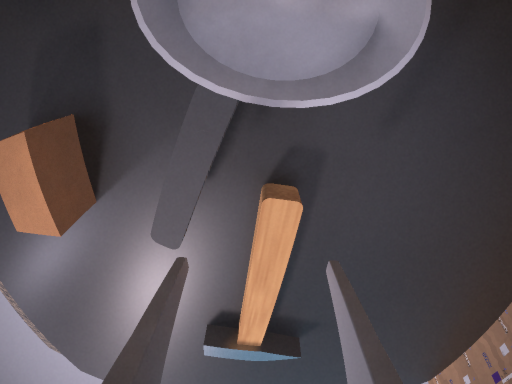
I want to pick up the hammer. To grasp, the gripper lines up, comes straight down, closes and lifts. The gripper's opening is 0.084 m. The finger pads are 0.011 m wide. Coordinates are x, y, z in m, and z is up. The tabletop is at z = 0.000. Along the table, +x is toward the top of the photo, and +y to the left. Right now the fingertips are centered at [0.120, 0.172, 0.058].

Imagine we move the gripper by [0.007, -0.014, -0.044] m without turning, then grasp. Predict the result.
It swings in the fingers, since they grip too far from its center of mass.
